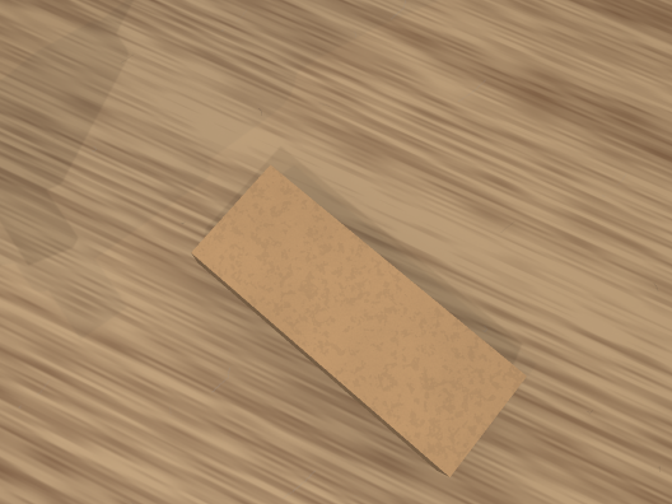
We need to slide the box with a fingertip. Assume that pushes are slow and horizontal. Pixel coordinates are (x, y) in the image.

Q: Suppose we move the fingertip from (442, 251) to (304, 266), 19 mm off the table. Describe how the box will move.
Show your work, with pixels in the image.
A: In the image, it goes mostly left.
The center of mass is at (352, 316).
The push's line passes above the center of mass.
Pushing left, above the center of mass, turns it counterclockwise.
Answer: It slides, and turns counterclockwise by about 20° (seen from above).
